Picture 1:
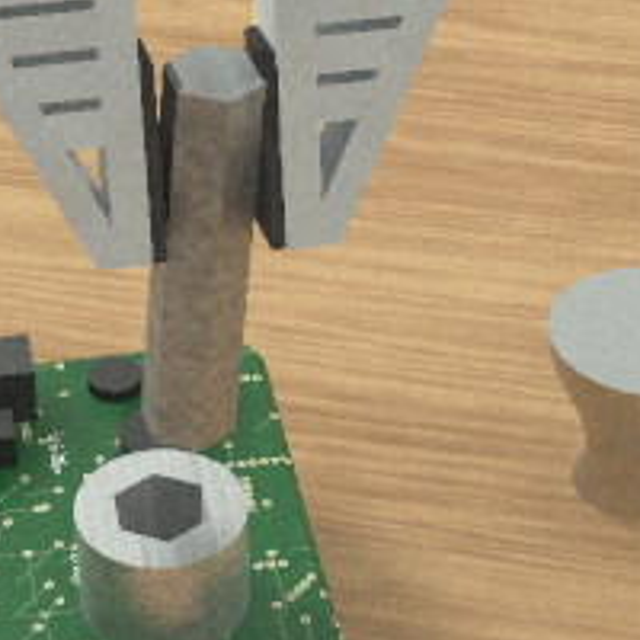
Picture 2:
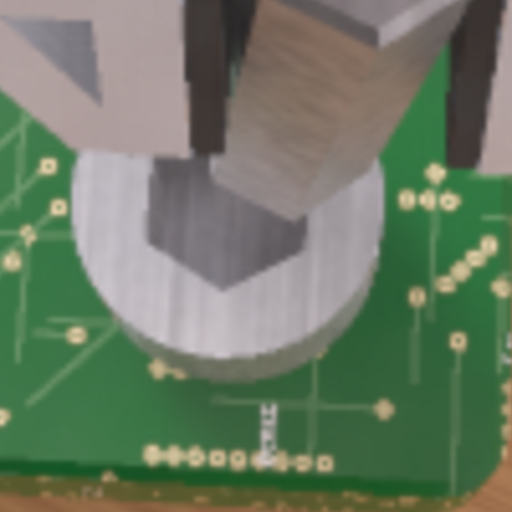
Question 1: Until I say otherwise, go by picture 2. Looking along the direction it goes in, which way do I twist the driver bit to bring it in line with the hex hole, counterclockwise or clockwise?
Twist it 7° clockwise.
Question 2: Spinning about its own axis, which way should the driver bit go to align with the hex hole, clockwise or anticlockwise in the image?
It should go clockwise.
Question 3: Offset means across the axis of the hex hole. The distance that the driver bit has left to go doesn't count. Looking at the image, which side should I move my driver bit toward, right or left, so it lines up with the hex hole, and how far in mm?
Left, 3.1 mm
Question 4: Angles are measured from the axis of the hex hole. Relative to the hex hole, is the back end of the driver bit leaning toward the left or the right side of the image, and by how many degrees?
Toward the right side, 5 degrees
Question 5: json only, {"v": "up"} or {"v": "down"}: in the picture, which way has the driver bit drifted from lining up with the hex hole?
{"v": "up"}
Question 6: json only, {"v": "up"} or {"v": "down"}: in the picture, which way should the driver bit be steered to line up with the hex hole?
{"v": "down"}
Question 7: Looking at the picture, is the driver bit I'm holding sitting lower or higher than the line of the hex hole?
higher
